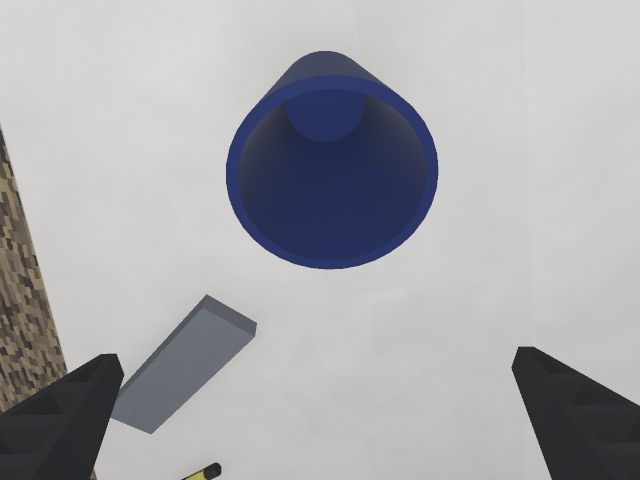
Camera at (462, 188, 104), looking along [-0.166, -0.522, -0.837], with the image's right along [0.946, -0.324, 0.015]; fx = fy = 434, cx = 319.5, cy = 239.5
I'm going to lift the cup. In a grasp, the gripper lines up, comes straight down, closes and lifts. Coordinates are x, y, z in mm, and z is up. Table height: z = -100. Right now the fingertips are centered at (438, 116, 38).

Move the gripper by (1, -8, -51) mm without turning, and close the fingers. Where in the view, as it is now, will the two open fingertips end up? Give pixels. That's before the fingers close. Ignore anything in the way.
(194, 258) and (460, 253)

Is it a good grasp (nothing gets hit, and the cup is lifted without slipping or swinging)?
No.

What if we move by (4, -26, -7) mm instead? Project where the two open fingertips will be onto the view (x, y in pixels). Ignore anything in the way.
(199, 404) and (529, 398)

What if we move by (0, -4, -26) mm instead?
(164, 300) and (479, 295)

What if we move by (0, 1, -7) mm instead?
(129, 337) and (502, 331)

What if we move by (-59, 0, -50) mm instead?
(24, 288) and (282, 284)

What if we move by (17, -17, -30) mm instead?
(243, 307) and (539, 302)

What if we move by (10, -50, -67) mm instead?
(271, 308) and (487, 305)

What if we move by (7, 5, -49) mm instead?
(188, 223) and (472, 219)

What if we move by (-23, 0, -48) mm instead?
(112, 264) and (384, 260)
